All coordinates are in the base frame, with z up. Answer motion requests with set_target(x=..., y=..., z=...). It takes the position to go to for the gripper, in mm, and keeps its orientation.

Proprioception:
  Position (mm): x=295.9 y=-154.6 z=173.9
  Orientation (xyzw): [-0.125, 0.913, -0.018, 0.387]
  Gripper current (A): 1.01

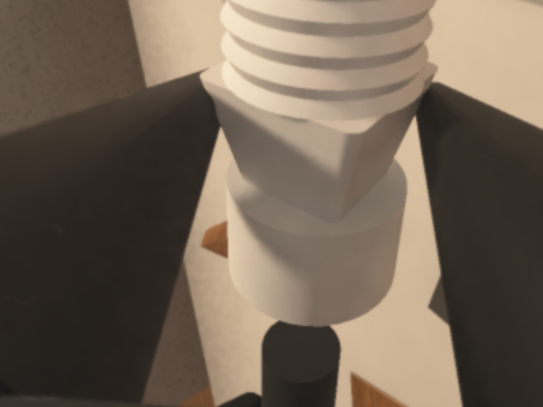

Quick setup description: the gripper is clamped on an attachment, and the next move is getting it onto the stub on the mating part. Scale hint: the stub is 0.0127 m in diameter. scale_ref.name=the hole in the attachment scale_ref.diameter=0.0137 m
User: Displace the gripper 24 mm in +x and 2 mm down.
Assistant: set_target(x=319.9, y=-154.6, z=171.9)
